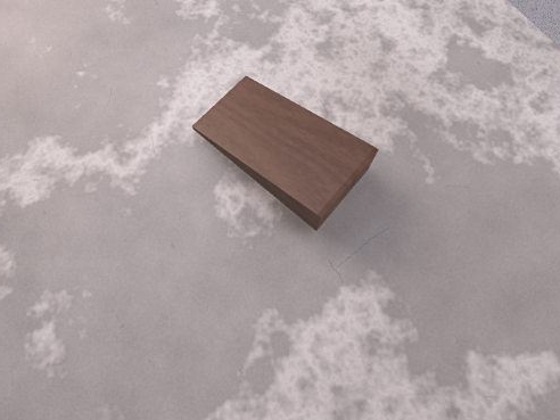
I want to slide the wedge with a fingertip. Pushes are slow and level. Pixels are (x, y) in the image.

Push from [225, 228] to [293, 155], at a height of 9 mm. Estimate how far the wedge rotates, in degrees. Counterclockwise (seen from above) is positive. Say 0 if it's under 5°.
0
